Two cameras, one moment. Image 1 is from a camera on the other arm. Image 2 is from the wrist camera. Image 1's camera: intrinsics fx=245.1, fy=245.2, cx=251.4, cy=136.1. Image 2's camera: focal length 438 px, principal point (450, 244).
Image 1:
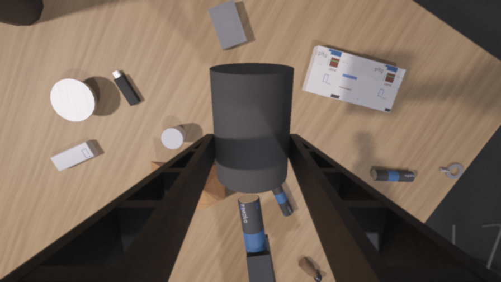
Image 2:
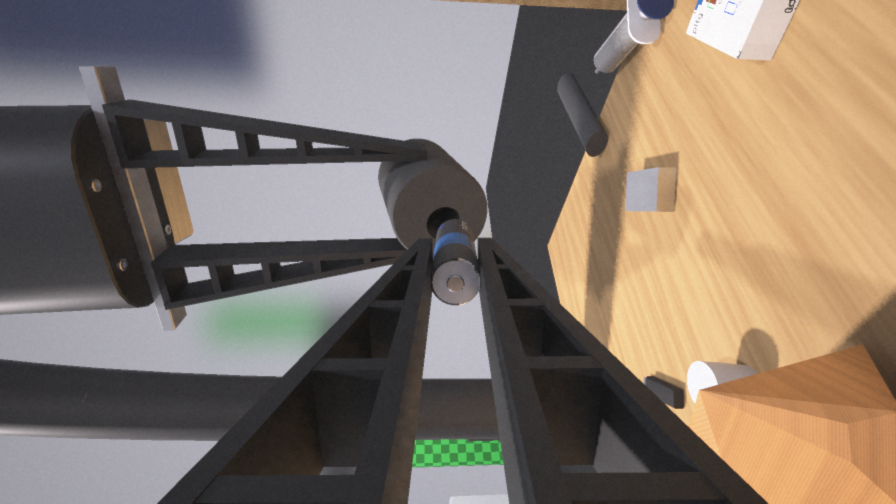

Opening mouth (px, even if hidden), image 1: (244, 171)
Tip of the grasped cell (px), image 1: (248, 198)
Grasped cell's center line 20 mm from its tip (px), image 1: (253, 226)
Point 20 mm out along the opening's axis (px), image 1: (245, 198)
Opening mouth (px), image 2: (444, 224)
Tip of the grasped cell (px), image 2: (454, 236)
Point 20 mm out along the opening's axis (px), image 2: (455, 242)
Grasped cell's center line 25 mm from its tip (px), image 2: (455, 255)
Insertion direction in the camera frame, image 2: [-0.23, -0.40, 0.89]
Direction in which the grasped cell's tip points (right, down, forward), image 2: [0.01, -0.27, 0.96]
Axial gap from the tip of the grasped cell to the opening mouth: 19.7 mm
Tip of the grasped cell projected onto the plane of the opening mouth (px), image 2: (443, 219)
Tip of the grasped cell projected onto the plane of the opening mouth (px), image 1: (248, 171)
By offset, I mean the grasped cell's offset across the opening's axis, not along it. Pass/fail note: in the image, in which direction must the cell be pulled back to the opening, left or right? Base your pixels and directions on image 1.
Left
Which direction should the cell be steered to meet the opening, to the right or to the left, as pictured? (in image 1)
It should be steered to the left.
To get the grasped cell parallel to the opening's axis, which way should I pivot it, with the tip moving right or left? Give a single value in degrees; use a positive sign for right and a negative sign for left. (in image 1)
+8
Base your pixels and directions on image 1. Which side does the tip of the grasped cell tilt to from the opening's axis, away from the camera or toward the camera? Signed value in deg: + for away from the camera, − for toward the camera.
+14
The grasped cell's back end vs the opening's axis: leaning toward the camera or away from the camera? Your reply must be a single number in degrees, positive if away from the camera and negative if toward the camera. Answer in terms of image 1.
-14
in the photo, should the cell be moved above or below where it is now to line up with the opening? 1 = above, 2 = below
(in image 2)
2
